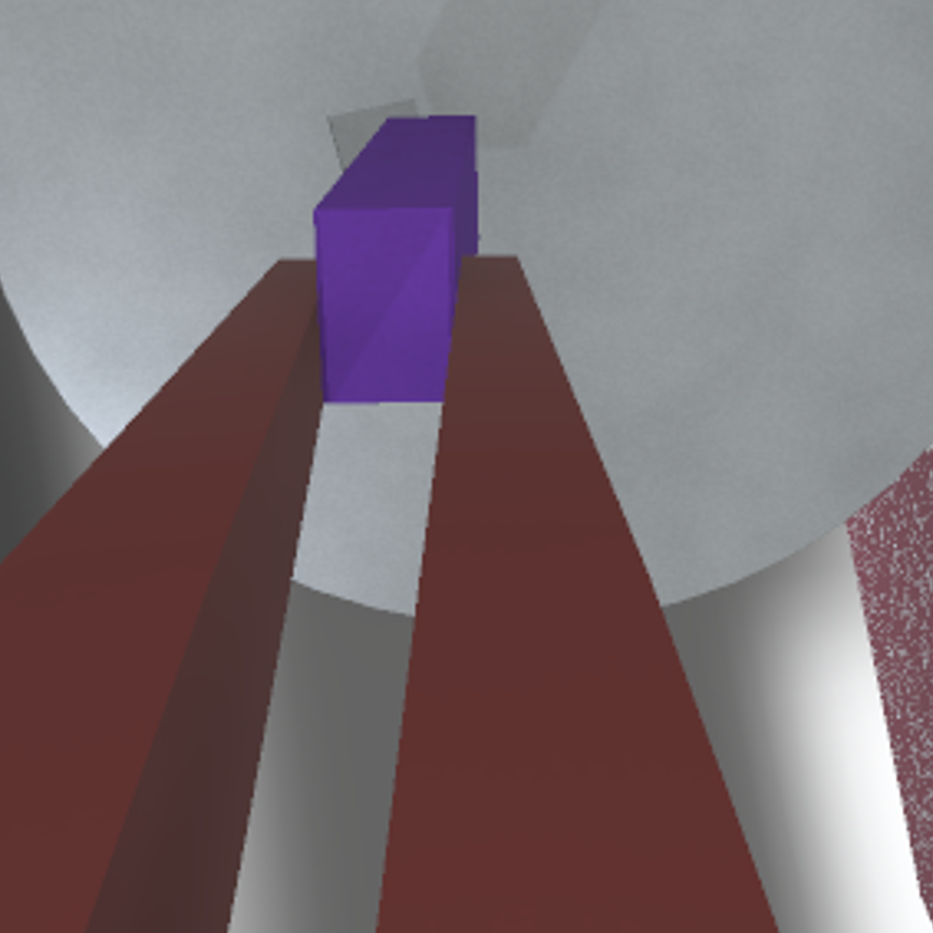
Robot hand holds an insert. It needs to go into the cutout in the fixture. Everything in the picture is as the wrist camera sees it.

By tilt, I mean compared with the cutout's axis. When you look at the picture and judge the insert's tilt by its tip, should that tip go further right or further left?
The tip should go further left.
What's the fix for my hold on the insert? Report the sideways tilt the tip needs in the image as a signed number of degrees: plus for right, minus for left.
-2.3°
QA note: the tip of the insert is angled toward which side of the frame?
Right
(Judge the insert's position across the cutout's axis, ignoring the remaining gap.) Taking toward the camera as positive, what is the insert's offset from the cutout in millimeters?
2.3 mm
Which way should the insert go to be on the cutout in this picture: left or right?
left
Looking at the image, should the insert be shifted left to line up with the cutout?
Yes
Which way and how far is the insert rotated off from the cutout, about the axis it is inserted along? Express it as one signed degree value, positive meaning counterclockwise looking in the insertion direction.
-11.3°
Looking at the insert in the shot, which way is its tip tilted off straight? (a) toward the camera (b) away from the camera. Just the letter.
b
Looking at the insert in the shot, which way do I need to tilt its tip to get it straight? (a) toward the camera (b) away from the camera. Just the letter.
a
